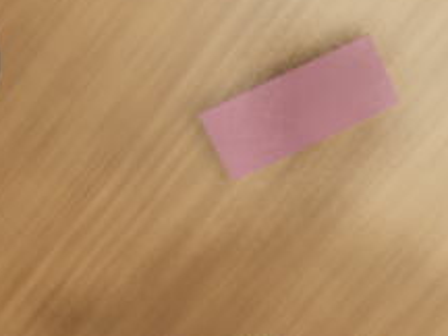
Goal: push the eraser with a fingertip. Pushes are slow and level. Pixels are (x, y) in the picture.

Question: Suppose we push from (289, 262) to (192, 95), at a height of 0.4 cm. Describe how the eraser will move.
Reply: It slides, and turns clockwise by about 50° (seen from above).

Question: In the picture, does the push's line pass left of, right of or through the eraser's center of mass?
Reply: Left of it
